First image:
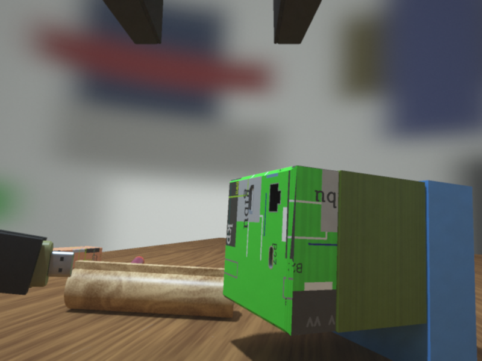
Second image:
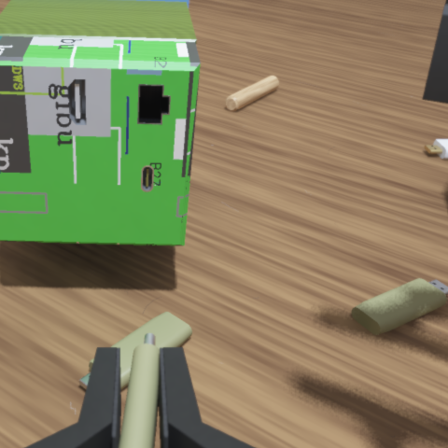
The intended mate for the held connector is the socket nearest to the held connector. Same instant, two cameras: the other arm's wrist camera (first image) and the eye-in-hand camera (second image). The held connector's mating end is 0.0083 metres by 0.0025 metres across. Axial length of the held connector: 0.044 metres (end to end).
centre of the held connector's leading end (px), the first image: (72, 264)
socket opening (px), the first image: (271, 257)
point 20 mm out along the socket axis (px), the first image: (228, 257)
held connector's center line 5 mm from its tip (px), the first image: (56, 264)
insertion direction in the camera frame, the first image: [0.90, 0.10, 0.41]
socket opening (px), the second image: (147, 178)
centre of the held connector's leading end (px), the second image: (149, 345)
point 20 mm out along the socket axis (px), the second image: (148, 209)
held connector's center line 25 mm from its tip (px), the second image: (139, 430)
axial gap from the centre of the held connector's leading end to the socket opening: 76.8 mm
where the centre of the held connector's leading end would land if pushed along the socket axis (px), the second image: (146, 186)
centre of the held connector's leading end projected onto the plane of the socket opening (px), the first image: (270, 264)
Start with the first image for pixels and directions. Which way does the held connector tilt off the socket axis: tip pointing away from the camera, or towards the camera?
towards
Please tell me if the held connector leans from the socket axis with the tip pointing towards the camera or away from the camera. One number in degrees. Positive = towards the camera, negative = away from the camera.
5
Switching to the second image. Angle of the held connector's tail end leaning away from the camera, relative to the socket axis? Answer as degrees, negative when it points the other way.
-2
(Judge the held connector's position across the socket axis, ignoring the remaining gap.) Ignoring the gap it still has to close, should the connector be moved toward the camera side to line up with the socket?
Yes
